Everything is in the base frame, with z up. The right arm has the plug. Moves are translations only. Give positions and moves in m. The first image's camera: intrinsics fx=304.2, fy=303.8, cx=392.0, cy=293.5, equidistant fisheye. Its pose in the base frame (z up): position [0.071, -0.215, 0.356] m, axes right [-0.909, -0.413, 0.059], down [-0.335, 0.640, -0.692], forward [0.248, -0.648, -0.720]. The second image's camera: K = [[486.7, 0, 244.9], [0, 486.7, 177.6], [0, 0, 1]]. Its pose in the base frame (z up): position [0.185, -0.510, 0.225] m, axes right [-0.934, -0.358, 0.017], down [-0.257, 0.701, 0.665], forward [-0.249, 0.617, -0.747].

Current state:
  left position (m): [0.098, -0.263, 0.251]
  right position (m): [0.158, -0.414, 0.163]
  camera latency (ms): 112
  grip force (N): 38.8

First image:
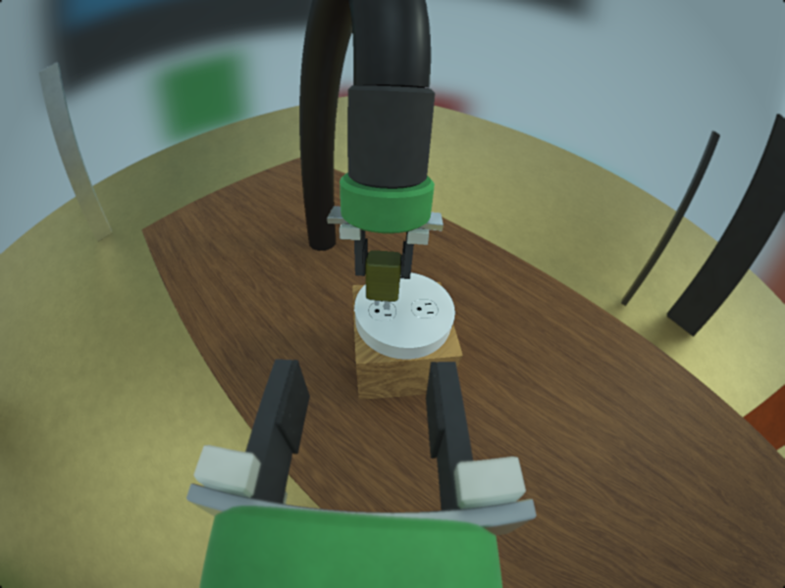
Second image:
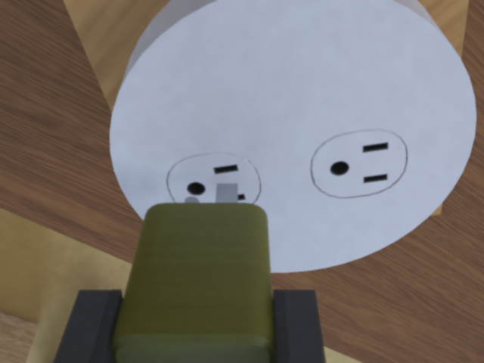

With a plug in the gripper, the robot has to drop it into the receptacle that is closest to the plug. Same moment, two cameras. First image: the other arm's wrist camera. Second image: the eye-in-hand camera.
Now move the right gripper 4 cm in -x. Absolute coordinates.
[0.118, -0.414, 0.163]

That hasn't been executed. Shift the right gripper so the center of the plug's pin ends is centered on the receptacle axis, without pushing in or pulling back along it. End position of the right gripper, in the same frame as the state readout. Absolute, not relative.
[0.157, -0.413, 0.163]
